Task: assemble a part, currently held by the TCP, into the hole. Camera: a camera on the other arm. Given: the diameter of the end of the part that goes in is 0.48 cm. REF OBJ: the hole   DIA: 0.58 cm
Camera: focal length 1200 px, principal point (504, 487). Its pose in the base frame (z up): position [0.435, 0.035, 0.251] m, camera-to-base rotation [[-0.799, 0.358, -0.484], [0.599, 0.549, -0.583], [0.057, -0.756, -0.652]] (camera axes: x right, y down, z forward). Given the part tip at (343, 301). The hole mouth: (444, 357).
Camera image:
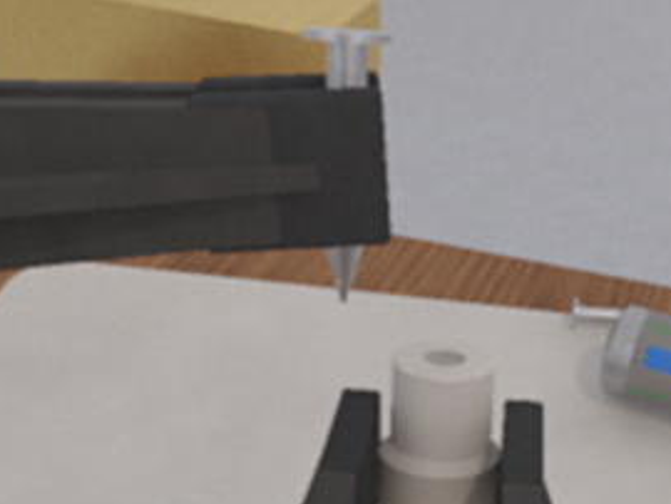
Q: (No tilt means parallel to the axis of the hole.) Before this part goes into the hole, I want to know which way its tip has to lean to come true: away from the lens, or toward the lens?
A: Away from the lens
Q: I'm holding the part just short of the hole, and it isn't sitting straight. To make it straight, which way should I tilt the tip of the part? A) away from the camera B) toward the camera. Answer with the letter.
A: A
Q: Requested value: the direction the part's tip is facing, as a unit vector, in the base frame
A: [0.19, 0.23, -0.95]
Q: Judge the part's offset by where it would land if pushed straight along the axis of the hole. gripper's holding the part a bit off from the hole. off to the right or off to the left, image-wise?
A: to the left
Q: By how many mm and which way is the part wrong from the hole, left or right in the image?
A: 13.4 mm left
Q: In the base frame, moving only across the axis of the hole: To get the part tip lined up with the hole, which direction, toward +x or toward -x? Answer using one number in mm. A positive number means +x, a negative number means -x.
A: -12.6
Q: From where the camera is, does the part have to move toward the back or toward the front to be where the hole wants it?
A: back
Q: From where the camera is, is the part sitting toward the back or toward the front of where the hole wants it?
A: front
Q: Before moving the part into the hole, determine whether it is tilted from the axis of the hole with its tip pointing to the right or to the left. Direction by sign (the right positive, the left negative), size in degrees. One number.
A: -0.6
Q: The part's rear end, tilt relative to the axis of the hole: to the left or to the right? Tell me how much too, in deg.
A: 0.6 degrees right
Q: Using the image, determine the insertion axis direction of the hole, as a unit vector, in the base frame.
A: [0.14, 0.18, -0.97]
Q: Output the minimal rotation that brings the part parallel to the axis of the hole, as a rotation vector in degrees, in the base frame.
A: [-3, 3, 0]
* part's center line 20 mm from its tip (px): (345, 142)
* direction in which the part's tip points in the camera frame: [-0.07, 0.92, 0.39]
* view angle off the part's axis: 75.3 degrees
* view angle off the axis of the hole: 68.4 degrees
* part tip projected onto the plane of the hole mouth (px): (342, 361)
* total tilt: 4.5 degrees
